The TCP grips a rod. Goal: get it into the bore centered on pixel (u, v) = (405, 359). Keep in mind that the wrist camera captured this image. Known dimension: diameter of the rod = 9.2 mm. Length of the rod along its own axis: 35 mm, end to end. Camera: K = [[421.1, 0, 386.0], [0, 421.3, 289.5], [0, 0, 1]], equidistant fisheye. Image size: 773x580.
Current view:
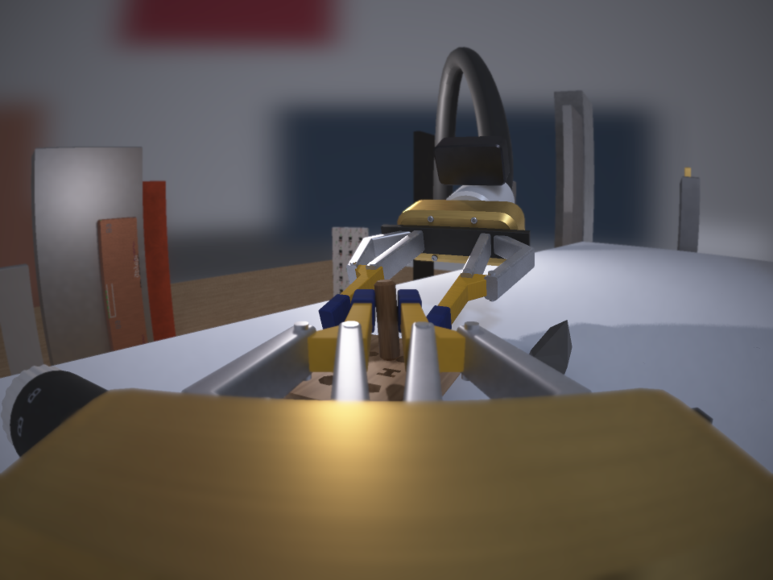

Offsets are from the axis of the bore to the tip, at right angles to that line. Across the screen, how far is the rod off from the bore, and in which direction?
7.0 mm to the left
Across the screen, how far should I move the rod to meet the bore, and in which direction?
7.0 mm to the right
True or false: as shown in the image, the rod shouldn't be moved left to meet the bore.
True
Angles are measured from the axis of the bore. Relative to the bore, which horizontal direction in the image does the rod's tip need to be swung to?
Left
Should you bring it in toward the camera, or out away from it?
Out away from it
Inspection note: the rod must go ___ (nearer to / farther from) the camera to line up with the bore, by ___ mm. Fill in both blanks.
Farther from, 18.2 mm
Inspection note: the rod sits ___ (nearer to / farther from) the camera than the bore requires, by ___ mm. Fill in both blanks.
Nearer to, 18.2 mm
